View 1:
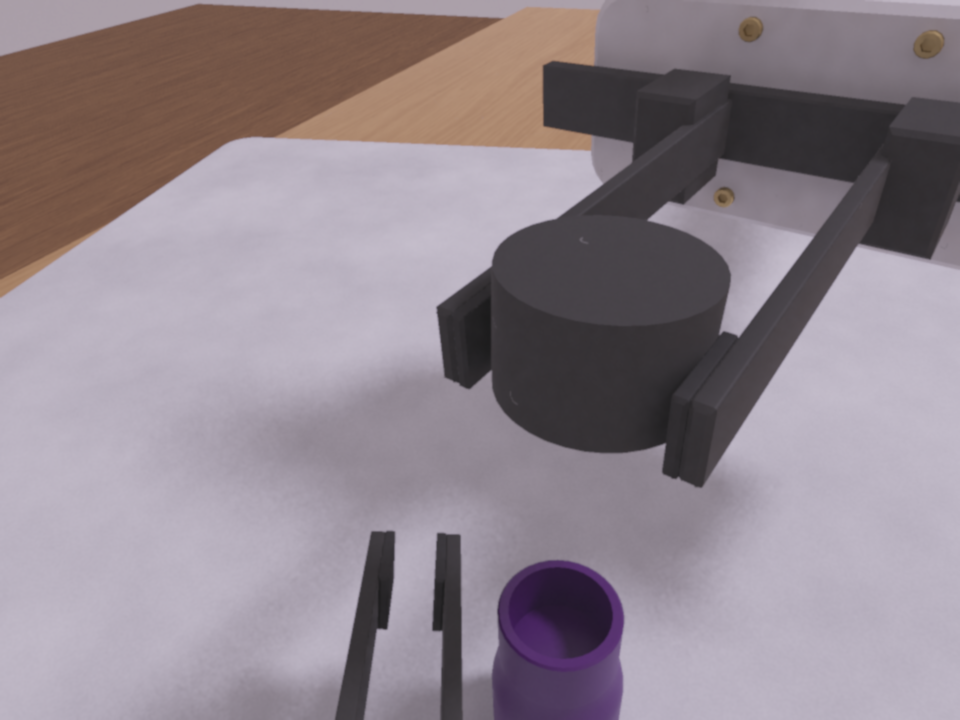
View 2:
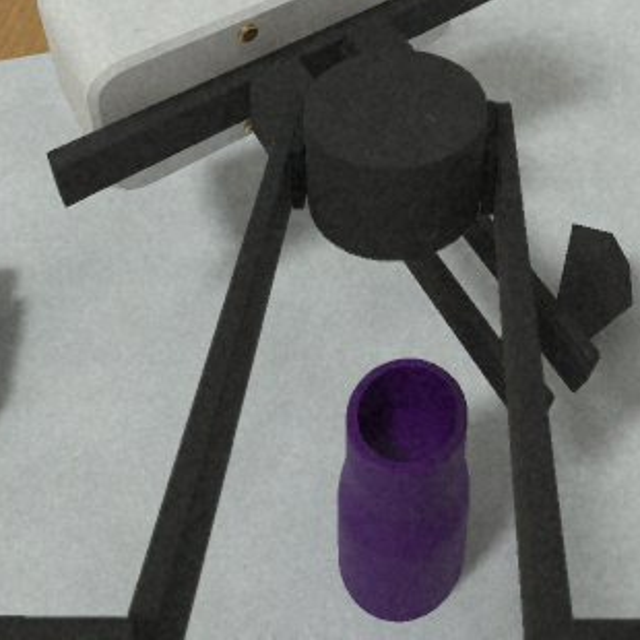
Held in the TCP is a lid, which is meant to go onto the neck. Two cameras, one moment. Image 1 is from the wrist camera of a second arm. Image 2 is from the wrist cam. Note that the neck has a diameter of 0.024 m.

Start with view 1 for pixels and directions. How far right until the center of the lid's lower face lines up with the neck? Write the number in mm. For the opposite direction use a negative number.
-3.4
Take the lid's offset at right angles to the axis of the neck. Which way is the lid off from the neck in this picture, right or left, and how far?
Right, 3.4 mm
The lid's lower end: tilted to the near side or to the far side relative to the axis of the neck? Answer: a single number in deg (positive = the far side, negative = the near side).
-1
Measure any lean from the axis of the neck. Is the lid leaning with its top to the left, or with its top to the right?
Top to the right
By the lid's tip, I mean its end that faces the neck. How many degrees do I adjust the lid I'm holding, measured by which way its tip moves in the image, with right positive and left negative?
2°
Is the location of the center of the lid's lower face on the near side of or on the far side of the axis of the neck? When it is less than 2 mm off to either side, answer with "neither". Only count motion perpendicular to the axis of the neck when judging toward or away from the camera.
neither
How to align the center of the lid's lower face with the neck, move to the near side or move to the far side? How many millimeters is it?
far side, 1.0 mm
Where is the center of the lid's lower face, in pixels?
(595, 383)
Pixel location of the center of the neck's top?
(560, 610)
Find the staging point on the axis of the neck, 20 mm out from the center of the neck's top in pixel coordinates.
(563, 541)
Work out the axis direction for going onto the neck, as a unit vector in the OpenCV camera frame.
[0.04, 0.80, 0.59]
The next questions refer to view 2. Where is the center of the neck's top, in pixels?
(407, 411)
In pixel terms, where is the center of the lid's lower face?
(395, 191)
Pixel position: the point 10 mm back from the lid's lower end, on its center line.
(395, 146)
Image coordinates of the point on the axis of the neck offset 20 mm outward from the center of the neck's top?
(410, 339)
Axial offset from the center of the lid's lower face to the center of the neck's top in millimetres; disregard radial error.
55.9 mm
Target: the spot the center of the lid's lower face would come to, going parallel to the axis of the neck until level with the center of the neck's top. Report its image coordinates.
(389, 414)
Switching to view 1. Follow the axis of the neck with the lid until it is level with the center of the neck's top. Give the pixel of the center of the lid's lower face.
(578, 617)
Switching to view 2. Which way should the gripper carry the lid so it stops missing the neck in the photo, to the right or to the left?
It should carry it to the right.
